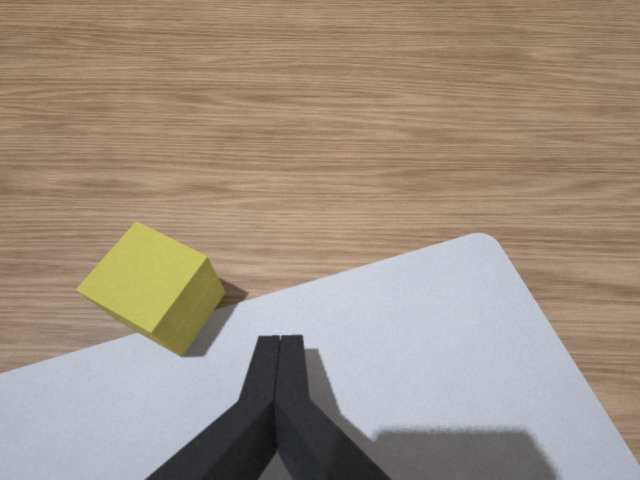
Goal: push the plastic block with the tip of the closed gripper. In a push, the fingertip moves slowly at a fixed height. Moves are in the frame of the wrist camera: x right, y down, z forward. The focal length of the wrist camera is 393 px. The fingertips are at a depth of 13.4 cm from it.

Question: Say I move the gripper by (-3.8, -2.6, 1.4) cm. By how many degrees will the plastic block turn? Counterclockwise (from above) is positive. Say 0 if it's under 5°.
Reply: 22

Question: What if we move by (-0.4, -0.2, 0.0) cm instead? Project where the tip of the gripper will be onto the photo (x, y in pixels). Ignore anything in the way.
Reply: (269, 353)

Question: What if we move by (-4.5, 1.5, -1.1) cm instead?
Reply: (135, 417)
